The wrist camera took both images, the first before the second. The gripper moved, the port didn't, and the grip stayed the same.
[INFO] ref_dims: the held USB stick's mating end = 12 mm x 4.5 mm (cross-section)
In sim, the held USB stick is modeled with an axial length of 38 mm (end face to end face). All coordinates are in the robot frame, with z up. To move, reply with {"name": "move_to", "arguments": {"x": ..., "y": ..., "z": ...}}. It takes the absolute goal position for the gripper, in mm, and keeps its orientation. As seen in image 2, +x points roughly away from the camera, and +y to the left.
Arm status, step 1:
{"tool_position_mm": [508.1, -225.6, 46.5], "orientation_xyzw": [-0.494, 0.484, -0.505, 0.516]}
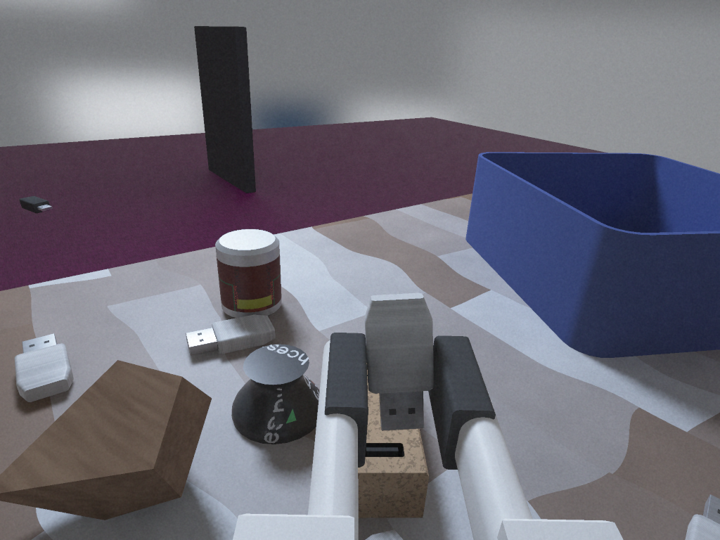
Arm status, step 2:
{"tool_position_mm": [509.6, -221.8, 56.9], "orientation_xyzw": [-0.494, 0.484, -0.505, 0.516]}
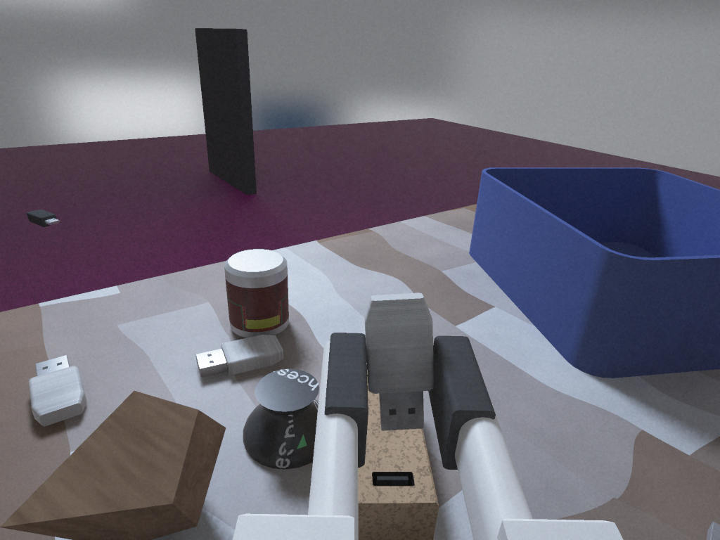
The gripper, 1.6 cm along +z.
{"name": "move_to", "arguments": {"x": 509.6, "y": -221.8, "z": 72.9}}

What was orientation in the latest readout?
[-0.494, 0.484, -0.505, 0.516]

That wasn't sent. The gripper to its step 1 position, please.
{"name": "move_to", "arguments": {"x": 508.1, "y": -225.6, "z": 46.5}}

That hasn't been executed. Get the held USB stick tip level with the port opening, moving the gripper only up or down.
{"name": "move_to", "arguments": {"x": 509.6, "y": -221.8, "z": 34.3}}
